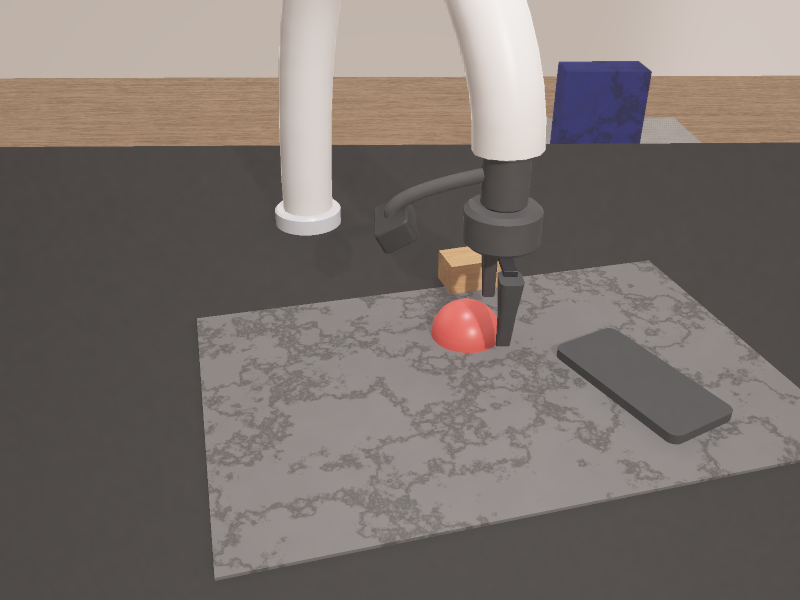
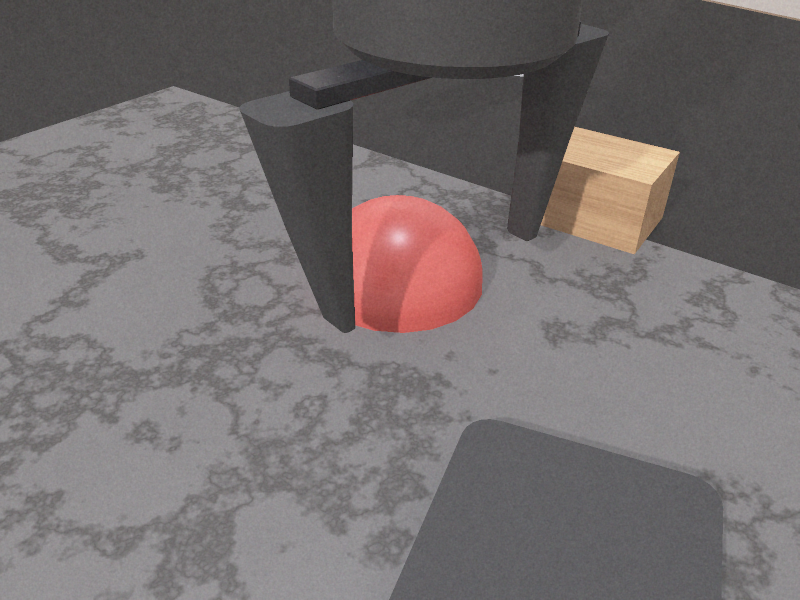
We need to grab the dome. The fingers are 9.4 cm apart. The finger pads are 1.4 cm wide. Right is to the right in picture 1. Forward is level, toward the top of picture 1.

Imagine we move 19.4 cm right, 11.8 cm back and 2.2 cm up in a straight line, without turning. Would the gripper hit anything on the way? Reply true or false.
false
